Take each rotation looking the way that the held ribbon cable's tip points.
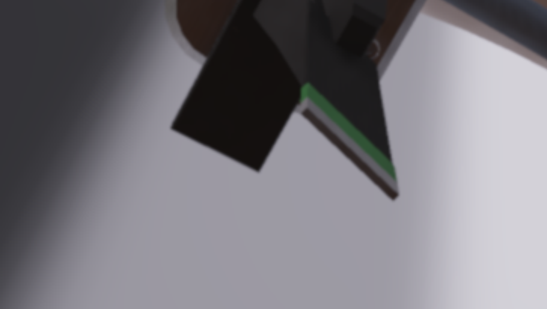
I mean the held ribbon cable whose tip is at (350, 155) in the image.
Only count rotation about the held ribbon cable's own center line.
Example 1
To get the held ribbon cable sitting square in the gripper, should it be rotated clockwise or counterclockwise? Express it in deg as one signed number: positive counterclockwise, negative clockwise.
-16.6
